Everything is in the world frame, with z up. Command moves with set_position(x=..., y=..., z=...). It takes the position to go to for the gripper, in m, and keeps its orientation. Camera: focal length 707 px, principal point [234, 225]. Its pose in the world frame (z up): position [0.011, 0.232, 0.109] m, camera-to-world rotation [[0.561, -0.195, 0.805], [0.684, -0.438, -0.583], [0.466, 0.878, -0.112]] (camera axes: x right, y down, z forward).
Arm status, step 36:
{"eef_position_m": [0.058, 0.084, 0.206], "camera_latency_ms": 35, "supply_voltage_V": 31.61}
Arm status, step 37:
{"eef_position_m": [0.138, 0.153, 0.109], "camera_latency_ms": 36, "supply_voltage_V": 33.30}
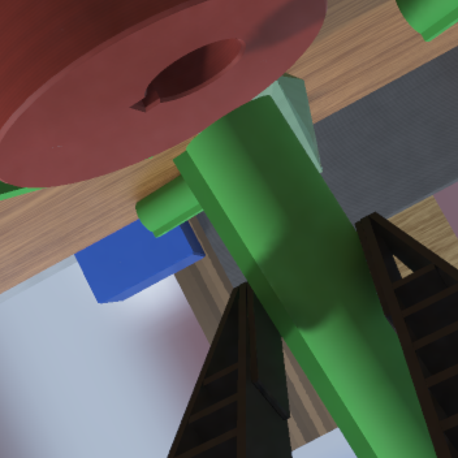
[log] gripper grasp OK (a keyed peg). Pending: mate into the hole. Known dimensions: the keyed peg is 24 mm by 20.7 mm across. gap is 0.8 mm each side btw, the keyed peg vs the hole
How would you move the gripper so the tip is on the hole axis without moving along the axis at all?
set_position(x=0.137, y=0.152, z=0.109)
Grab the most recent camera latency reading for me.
36 ms
